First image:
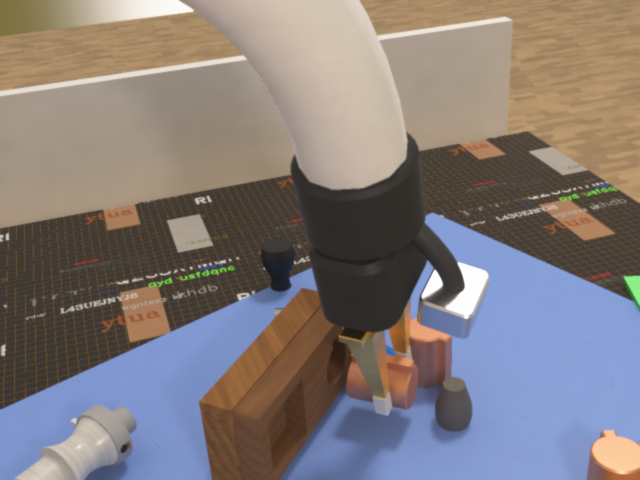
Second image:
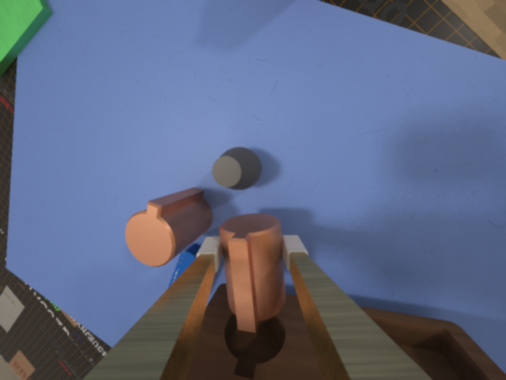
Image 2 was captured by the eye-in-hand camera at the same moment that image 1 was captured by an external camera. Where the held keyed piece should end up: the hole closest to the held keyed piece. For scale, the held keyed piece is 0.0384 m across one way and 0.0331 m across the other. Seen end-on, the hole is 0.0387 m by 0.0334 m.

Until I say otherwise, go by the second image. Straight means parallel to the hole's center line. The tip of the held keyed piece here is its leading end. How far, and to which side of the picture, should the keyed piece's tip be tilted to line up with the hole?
4° to the left
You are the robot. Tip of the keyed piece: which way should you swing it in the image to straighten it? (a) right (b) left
b
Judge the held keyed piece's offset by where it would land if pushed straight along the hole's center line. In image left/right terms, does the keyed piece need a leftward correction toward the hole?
Yes
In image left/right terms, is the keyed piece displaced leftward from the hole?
No
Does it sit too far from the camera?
Yes.
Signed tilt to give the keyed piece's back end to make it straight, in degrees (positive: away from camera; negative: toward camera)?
-2°
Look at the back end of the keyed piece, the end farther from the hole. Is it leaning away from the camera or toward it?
Away
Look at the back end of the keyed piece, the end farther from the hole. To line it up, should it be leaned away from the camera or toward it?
Toward it
